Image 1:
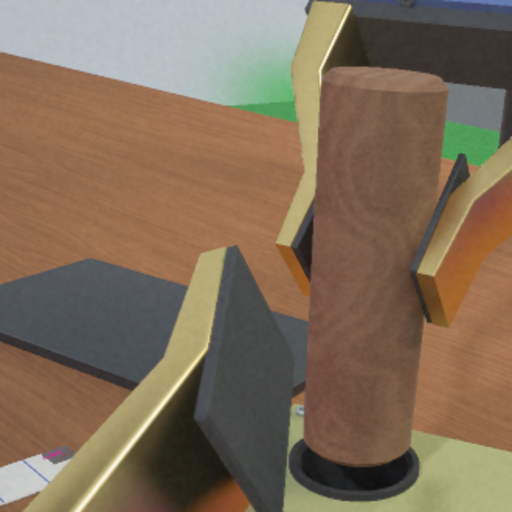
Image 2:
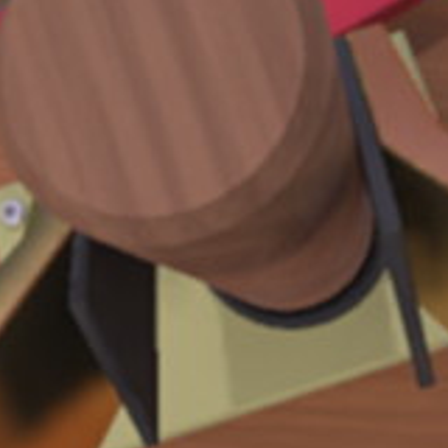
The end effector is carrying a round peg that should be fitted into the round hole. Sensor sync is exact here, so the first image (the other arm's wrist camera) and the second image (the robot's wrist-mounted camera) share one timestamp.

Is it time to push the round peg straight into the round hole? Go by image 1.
Yes. It's lined up and straight, so slide it straight in.
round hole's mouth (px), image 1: [354, 458]
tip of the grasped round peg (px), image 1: [356, 443]
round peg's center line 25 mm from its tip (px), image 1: [363, 355]
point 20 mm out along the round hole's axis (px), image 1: [359, 390]
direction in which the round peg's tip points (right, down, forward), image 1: [-0.08, 0.91, 0.40]
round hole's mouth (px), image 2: [290, 227]
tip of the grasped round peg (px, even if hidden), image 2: [285, 224]
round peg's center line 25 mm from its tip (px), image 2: [265, 200]
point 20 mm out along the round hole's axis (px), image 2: [275, 208]
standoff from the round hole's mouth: 4.8 mm
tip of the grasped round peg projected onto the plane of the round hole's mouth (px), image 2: [289, 228]
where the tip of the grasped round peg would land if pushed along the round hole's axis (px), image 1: [355, 458]
